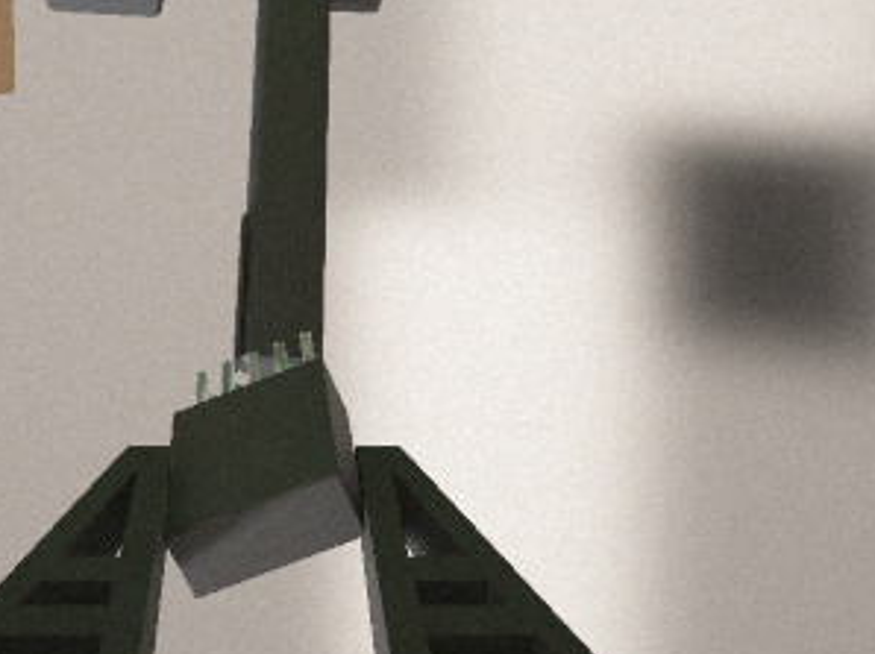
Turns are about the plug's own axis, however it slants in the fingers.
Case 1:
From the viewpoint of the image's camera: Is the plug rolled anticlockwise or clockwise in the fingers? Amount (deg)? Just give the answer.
22.8 degrees anticlockwise

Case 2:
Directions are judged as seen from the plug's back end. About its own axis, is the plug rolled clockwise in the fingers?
no
